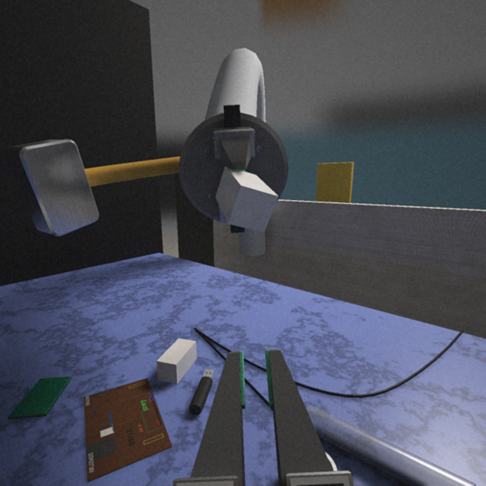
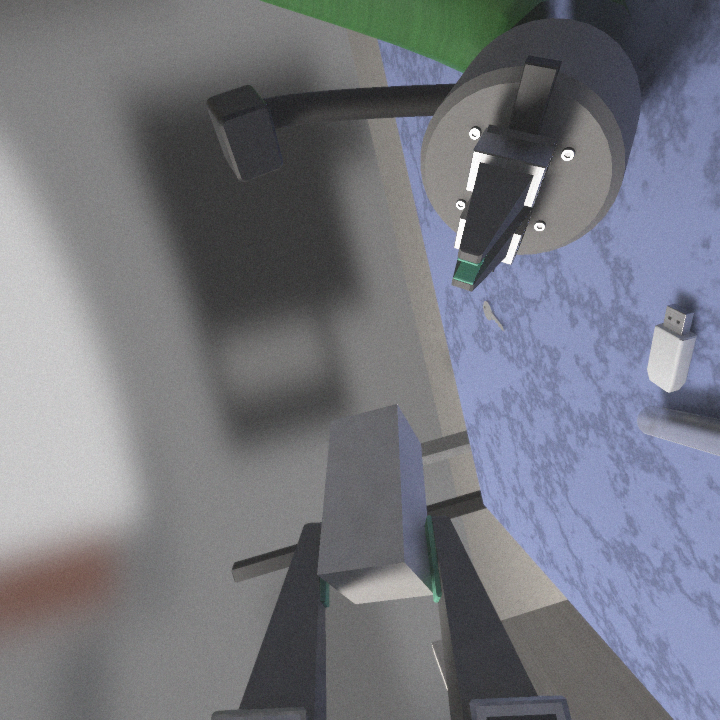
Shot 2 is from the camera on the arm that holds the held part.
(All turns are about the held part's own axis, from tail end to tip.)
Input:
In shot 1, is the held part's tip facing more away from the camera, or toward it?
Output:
Toward
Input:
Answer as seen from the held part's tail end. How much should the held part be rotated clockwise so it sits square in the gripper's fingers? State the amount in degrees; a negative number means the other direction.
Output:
+21
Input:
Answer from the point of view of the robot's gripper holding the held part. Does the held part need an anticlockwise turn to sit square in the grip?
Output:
No
